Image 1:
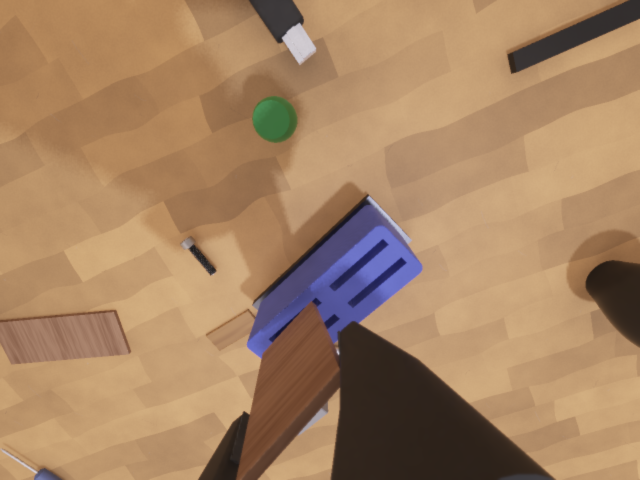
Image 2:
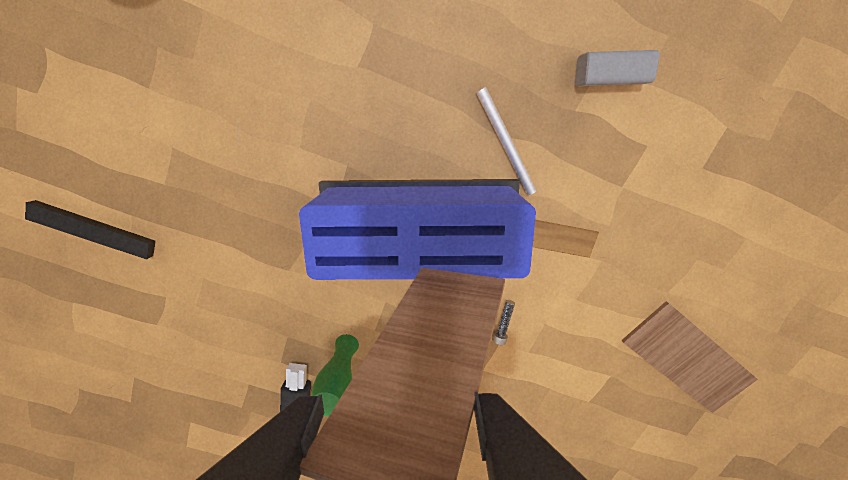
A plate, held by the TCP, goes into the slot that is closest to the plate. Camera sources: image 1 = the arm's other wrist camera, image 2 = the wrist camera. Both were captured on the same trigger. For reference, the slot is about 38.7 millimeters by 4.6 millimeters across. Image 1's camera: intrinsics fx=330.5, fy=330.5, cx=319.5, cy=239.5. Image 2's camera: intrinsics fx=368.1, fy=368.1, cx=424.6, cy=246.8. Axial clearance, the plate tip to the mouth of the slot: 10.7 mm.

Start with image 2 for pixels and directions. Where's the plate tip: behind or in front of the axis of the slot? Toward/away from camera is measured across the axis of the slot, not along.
Behind
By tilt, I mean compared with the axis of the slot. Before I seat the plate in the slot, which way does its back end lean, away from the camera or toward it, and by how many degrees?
Away from the camera, by 5 degrees.
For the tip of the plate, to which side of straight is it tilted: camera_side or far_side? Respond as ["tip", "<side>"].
["tip", "camera_side"]
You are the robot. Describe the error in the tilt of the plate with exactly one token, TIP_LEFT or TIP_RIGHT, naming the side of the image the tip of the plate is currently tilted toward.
TIP_RIGHT
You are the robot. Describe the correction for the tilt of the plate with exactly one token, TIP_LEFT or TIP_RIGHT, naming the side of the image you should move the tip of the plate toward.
TIP_LEFT
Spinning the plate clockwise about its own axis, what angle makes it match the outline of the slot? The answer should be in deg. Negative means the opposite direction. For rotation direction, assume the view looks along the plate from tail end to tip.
1
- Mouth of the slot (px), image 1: (294,321)
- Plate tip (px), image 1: (289,328)
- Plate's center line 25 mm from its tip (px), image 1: (289,343)
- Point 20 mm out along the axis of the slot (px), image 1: (291,344)
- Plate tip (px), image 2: (461,275)
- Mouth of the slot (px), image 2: (461,260)
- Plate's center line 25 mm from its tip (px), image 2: (446,310)
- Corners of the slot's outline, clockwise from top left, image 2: (419,256), (503,255), (502,264), (419,265)
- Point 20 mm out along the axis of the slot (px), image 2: (465,278)
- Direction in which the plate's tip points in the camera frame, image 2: [0.32, -0.47, 0.82]
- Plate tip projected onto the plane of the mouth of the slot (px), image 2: (459,266)
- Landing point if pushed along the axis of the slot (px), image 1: (291,317)
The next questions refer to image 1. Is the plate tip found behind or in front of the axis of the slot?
In front
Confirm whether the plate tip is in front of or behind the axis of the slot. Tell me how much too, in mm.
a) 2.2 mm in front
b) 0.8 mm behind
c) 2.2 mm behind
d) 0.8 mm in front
a
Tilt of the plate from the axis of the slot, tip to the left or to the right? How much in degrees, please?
3° left
